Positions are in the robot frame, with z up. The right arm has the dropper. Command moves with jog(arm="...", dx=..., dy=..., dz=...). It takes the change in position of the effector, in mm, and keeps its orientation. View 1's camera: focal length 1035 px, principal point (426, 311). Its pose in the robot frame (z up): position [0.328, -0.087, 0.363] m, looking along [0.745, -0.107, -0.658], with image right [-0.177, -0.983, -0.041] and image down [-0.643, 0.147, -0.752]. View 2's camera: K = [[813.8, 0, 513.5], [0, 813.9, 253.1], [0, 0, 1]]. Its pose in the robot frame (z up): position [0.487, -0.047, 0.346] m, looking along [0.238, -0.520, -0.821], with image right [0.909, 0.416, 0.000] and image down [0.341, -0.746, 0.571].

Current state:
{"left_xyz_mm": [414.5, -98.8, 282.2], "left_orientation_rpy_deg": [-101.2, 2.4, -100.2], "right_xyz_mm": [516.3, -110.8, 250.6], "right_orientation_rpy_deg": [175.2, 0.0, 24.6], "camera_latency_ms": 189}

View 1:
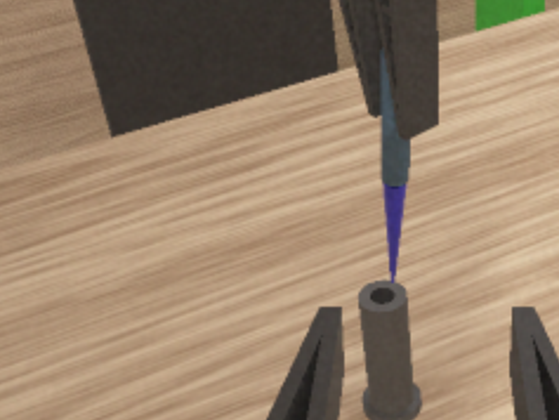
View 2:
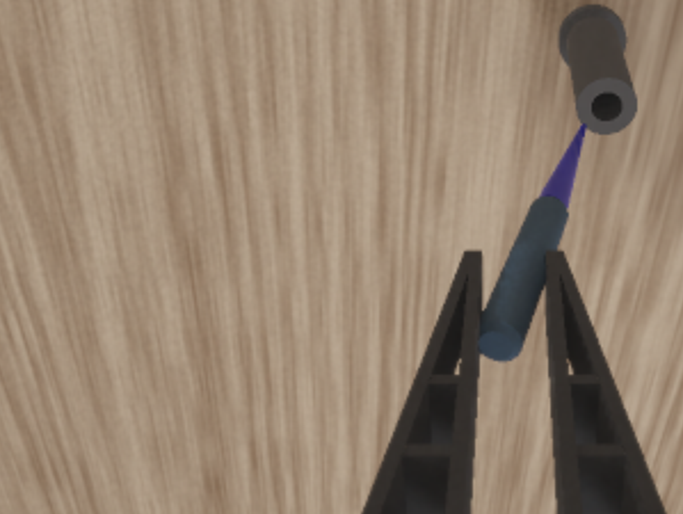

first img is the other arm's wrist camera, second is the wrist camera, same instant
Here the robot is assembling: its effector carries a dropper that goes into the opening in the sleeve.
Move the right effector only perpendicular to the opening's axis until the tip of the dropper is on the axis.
jog(arm="right", dx=4.8, dy=2.5, dz=0.0)
